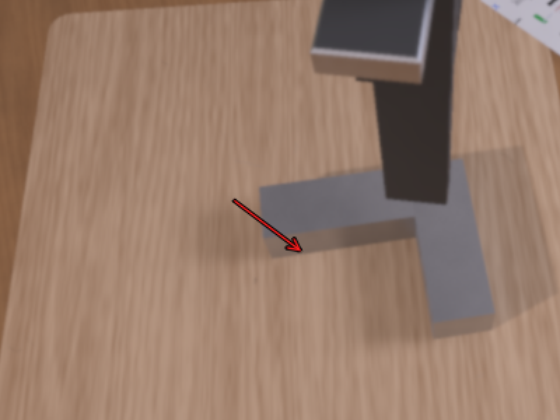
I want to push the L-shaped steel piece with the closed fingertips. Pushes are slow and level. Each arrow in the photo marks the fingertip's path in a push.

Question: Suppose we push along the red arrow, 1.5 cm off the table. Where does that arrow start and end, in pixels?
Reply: From (234, 200) to (299, 249)

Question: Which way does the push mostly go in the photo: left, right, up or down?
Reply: right

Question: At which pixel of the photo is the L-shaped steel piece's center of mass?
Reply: (396, 230)

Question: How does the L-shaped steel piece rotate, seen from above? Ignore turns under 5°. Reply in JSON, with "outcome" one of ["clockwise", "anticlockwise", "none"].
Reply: {"outcome": "anticlockwise"}
